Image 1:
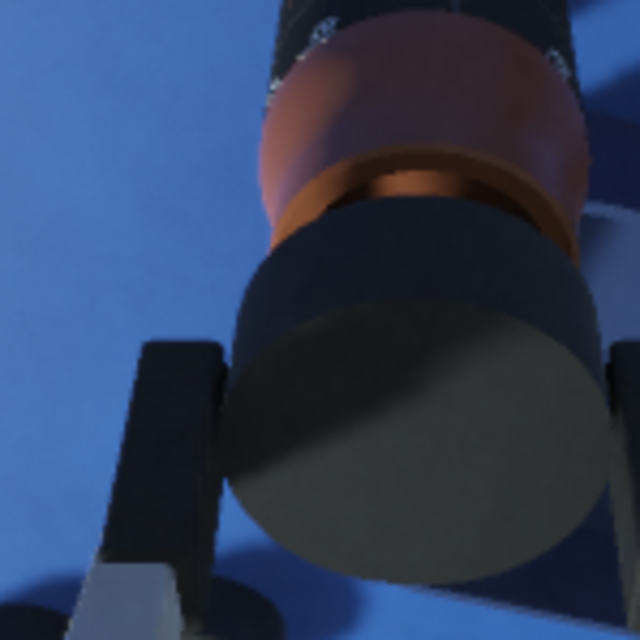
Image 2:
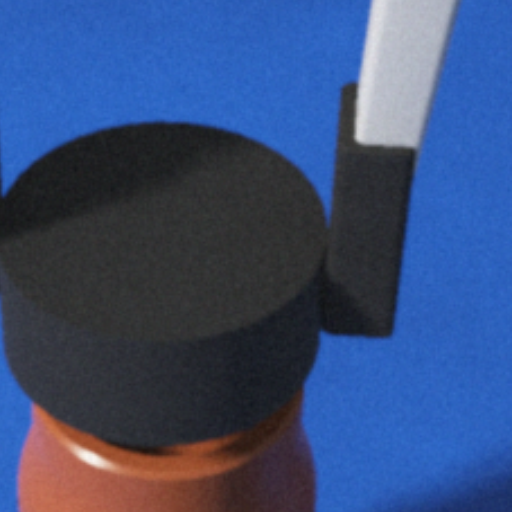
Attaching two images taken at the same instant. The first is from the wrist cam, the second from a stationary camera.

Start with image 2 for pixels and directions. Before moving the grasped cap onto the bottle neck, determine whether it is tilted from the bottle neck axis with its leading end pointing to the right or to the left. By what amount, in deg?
0 degrees

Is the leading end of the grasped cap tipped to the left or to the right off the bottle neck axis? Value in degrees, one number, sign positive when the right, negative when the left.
0

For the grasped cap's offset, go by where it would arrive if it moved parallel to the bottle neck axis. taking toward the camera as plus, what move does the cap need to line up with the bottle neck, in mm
-2.2 mm

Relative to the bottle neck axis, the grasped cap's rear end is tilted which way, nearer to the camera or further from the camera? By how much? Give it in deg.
Further, 1 degree

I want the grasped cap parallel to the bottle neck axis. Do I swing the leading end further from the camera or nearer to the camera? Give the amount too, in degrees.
Further, 1 degree
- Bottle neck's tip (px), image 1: [424, 278]
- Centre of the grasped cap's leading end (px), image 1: [417, 345]
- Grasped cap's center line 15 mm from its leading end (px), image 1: [416, 426]
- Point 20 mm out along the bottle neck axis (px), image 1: [424, 382]
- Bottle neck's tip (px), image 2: [167, 373]
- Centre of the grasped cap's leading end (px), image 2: [160, 332]
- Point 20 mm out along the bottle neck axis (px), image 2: [168, 272]
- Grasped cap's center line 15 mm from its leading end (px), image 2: [160, 252]
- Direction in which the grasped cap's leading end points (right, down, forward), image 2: [0.05, 0.66, 0.75]
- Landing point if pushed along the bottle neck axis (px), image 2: [160, 384]
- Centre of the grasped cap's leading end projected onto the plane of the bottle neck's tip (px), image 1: [417, 292]

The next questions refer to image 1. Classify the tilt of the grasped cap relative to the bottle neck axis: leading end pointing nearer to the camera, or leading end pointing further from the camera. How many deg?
Further, 1 degree

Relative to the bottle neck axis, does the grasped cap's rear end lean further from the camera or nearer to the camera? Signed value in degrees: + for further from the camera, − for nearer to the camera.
-1
